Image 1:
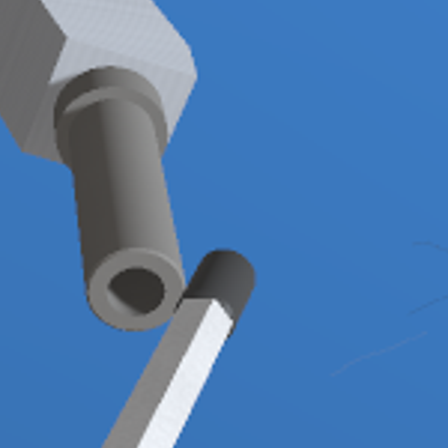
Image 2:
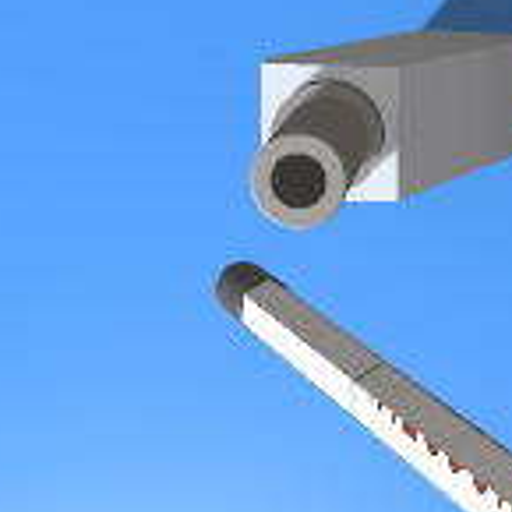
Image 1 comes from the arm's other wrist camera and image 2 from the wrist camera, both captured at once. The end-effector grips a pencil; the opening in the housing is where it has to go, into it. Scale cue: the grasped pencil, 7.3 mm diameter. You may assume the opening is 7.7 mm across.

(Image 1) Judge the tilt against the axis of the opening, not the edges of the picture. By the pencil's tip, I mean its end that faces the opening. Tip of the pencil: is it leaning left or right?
Right.

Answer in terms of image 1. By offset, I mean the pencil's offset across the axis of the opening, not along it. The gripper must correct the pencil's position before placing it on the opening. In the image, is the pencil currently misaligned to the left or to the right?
To the right

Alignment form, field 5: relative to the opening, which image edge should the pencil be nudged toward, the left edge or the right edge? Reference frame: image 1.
Left edge

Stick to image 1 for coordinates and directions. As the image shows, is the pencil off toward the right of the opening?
Yes

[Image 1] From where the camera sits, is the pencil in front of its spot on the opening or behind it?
in front

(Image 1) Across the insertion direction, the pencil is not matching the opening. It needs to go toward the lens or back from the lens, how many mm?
Back from the lens, 7.6 mm.

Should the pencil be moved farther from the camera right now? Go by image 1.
Yes

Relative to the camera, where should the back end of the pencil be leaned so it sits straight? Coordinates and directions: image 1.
Away from the camera

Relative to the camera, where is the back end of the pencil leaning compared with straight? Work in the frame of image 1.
Toward the camera
